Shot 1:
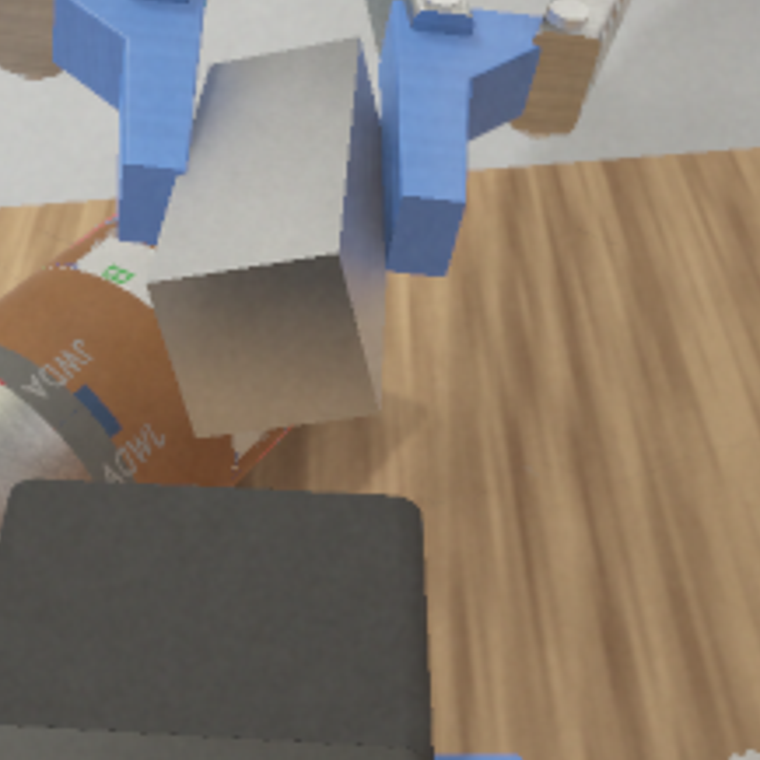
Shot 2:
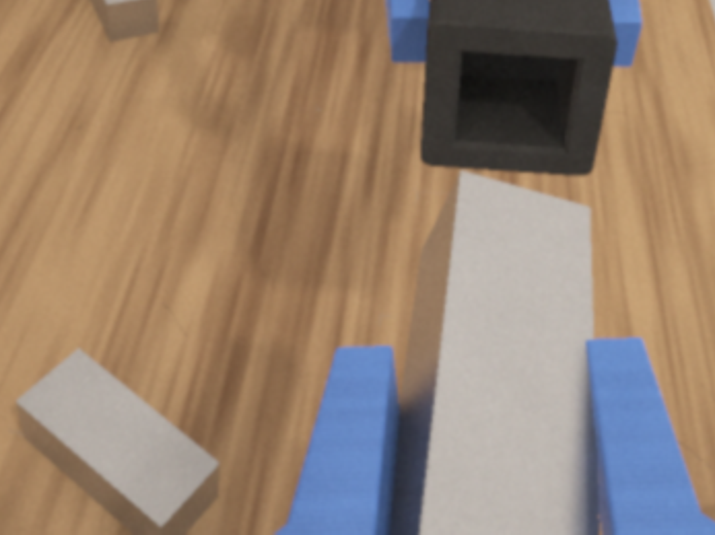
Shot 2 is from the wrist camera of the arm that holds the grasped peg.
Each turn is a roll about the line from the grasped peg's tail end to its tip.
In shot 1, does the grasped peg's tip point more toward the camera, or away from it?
Toward

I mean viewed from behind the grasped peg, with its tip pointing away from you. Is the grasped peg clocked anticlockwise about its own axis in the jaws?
No

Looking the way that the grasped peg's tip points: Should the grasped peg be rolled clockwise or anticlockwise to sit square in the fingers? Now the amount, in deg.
Anticlockwise, 21 deg
